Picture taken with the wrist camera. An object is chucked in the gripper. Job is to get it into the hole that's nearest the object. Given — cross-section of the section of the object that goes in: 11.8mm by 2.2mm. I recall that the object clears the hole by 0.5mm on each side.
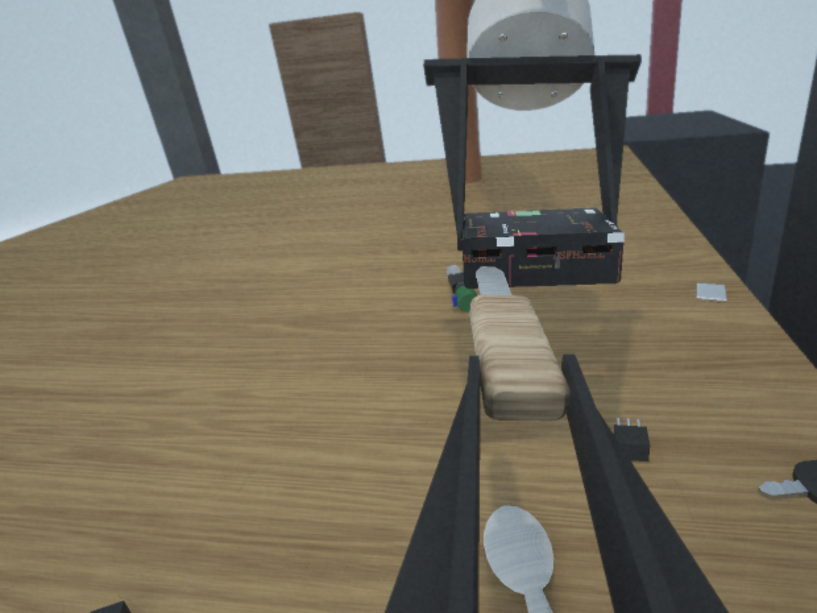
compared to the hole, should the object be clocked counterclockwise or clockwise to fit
counterclockwise
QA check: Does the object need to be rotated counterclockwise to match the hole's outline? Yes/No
Yes
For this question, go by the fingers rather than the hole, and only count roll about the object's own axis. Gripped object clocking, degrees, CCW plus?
-5°
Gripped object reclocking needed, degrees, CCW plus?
+5°
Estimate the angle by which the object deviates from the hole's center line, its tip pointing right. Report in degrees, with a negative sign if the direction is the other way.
-4
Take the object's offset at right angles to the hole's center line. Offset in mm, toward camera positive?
-3.7 mm
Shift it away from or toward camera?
Toward
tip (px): (487, 267)
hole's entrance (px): (486, 254)
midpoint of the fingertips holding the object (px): (520, 369)
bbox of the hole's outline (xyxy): [472, 250, 500, 257]
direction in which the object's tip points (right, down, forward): [-0.04, -0.36, 0.93]
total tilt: 4°
